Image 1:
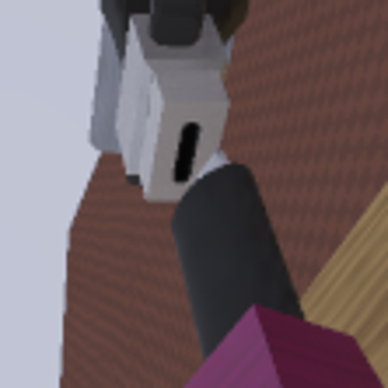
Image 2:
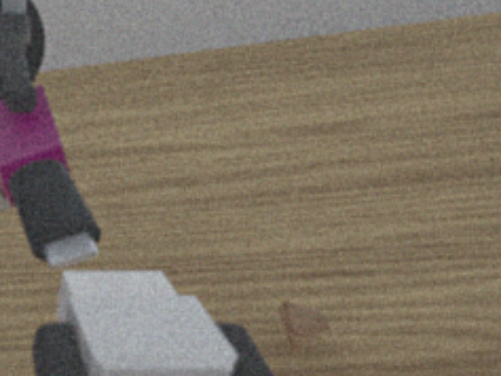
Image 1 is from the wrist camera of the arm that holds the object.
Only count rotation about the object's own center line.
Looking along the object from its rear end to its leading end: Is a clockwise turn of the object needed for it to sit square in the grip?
no

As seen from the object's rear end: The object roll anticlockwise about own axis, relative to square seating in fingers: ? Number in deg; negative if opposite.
-20

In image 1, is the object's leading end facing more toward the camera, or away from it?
away

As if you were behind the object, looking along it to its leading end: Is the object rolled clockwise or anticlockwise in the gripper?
clockwise

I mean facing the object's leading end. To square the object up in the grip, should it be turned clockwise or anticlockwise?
clockwise

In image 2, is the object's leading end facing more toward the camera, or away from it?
toward
